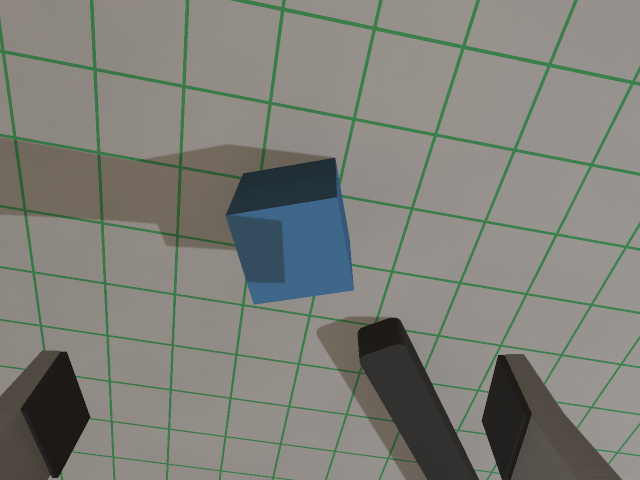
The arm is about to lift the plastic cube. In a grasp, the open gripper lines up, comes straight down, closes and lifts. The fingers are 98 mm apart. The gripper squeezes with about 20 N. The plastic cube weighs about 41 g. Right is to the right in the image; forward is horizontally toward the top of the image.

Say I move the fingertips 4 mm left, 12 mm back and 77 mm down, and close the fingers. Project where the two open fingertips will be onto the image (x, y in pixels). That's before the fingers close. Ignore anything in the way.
[167, 259] and [415, 260]

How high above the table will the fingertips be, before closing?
11 mm

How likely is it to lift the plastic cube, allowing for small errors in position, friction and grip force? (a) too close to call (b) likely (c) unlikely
b

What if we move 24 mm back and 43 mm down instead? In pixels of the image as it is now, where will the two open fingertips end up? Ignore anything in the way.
[154, 340] and [438, 342]

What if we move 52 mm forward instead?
[9, 184] and [539, 186]

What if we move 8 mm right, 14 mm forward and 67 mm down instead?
[179, 210] and [461, 211]

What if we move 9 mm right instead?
[116, 385] and [525, 389]

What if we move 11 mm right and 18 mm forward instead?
[109, 329] and [553, 332]
